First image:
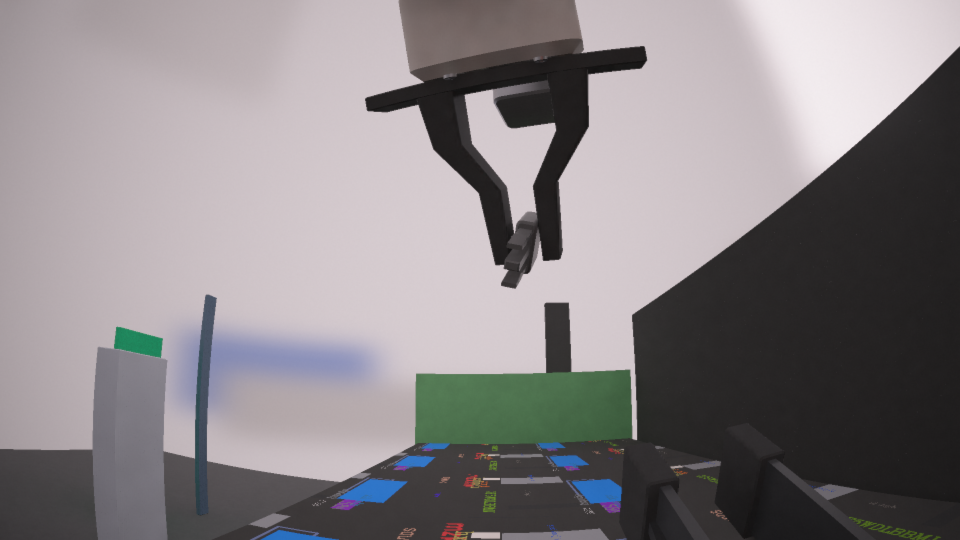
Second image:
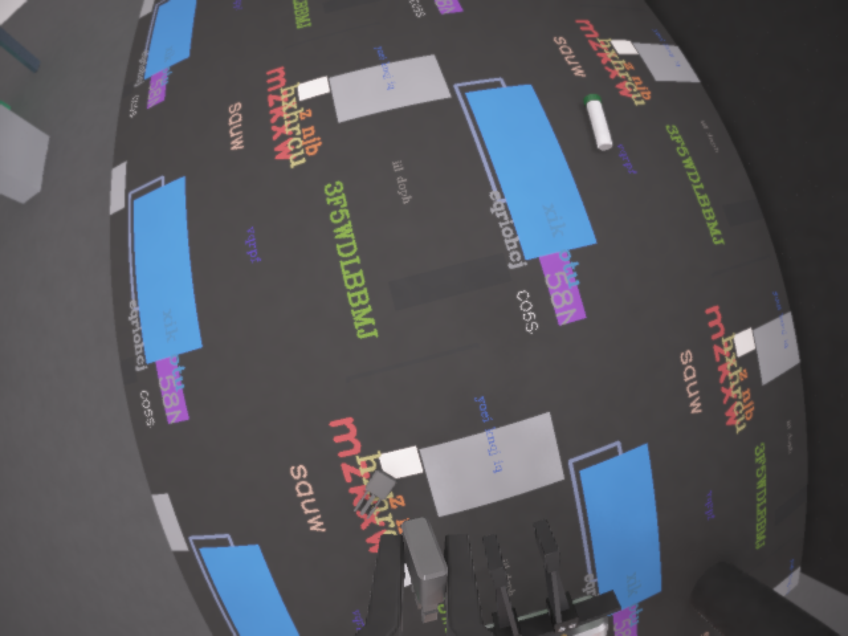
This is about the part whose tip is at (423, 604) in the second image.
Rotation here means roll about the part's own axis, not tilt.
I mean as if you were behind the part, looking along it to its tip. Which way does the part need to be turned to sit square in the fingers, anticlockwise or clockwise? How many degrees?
clockwise, 17°

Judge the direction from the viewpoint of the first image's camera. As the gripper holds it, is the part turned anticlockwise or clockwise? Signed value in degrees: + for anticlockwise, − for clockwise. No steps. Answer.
-17

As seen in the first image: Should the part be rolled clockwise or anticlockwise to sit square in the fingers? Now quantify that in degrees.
anticlockwise, 17°

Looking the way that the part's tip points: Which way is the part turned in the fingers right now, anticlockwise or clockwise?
anticlockwise
